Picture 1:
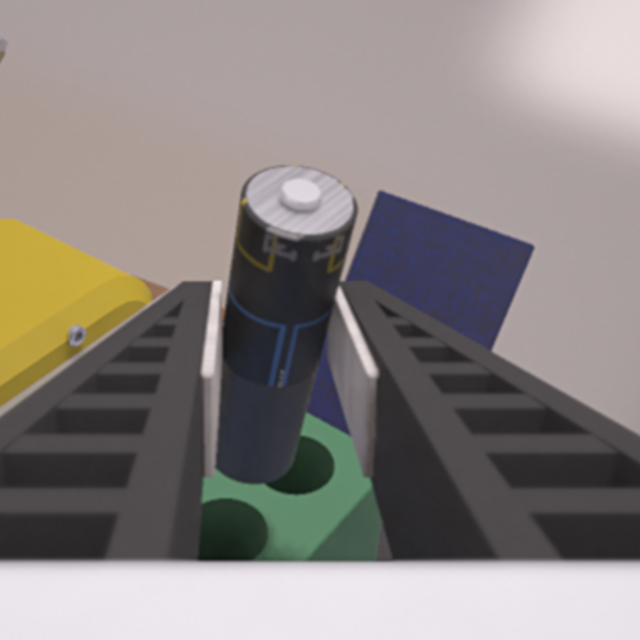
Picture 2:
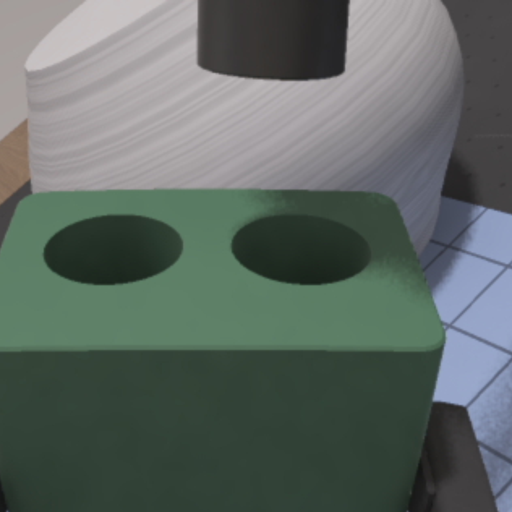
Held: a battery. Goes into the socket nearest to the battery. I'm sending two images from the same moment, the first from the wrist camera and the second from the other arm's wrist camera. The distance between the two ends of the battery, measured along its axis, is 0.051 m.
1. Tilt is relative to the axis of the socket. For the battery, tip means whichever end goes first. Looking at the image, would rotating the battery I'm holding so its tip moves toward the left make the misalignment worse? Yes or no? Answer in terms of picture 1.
Yes

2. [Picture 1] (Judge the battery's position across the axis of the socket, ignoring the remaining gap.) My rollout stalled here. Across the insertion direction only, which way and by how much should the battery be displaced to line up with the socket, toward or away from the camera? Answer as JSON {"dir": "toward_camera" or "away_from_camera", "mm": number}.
{"dir": "toward_camera", "mm": 1.4}

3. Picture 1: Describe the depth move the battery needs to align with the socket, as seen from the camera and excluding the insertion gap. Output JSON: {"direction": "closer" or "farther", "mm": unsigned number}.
{"direction": "closer", "mm": 1.4}

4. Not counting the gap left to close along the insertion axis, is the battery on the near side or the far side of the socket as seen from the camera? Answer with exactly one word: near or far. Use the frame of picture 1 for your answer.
far

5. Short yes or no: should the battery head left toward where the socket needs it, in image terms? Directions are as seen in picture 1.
Yes

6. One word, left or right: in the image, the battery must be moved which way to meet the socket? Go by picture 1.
left

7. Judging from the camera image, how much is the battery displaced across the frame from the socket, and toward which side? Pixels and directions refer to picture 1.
4.2 mm toward the right

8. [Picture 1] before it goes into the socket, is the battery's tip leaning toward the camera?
no

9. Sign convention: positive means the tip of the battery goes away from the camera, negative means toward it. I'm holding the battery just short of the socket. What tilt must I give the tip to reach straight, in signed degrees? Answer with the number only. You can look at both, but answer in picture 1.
-7
